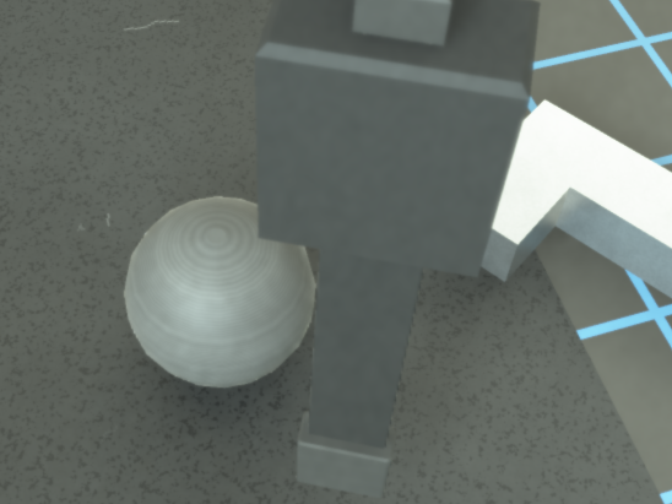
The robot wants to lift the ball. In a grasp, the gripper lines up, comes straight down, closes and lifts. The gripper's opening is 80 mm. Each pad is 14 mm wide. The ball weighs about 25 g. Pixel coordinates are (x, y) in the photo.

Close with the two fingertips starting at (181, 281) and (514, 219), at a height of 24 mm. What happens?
A finger hits the ball on the way in.
